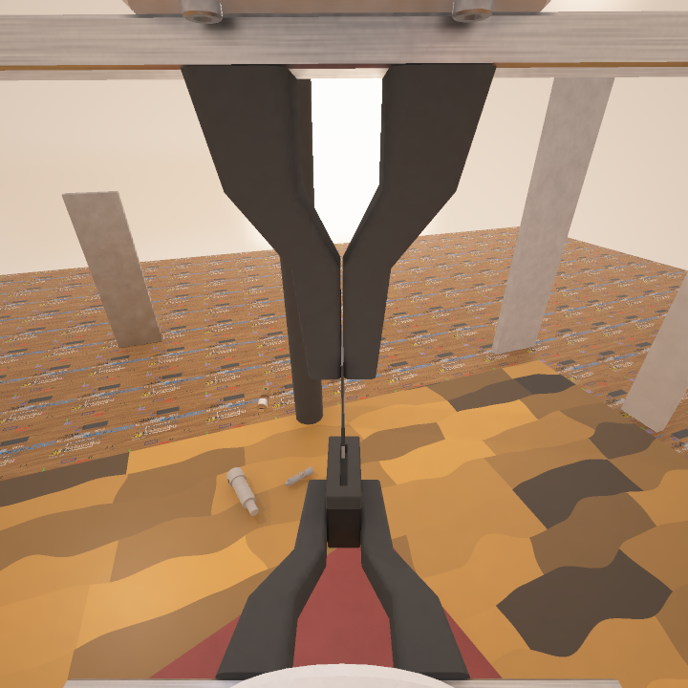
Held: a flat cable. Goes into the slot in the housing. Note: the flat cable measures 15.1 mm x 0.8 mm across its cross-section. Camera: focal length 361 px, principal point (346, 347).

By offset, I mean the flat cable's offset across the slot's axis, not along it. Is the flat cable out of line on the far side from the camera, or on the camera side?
On the camera side, 10 mm.

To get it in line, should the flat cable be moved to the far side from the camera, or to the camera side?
To the far side from the camera, 10 mm.
